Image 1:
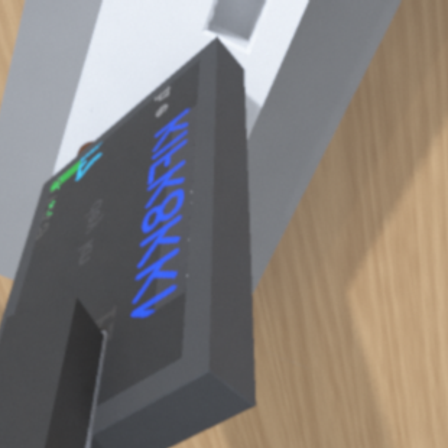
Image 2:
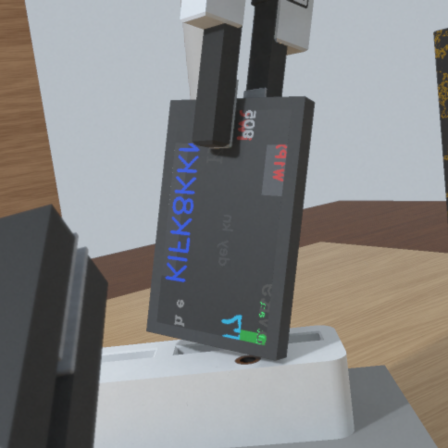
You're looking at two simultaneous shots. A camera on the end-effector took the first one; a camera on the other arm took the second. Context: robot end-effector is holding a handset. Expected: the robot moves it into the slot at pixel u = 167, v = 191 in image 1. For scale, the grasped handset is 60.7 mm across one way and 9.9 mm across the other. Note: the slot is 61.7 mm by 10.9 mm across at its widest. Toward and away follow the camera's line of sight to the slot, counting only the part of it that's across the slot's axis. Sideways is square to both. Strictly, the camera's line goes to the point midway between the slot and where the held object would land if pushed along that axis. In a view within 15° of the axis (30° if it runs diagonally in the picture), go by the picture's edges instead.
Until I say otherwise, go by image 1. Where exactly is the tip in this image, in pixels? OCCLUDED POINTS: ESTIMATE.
(137, 130)
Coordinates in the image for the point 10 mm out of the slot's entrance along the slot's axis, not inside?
(162, 204)
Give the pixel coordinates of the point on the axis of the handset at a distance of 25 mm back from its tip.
(127, 187)
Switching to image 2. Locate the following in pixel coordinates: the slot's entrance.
(246, 342)
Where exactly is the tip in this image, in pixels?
(212, 344)
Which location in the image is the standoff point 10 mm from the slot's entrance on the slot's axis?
(243, 320)
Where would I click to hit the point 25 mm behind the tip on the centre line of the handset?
(219, 283)
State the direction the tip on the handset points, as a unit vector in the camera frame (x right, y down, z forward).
[-0.10, 0.99, 0.03]
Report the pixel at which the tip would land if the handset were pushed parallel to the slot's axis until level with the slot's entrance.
(214, 356)
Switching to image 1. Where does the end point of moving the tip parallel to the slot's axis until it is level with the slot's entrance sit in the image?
(140, 125)
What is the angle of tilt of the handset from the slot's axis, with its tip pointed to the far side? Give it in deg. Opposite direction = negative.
-13
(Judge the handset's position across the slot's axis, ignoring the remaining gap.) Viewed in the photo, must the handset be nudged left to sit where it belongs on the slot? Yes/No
No
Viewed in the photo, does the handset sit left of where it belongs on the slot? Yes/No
Yes
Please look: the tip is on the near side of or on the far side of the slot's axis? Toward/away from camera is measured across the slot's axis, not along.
Near side
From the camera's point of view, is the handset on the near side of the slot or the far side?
The near side.
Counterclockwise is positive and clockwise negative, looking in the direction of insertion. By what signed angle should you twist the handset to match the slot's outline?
+28°
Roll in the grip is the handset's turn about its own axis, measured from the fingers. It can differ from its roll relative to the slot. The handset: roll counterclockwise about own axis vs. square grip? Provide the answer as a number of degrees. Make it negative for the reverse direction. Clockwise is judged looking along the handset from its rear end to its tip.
19
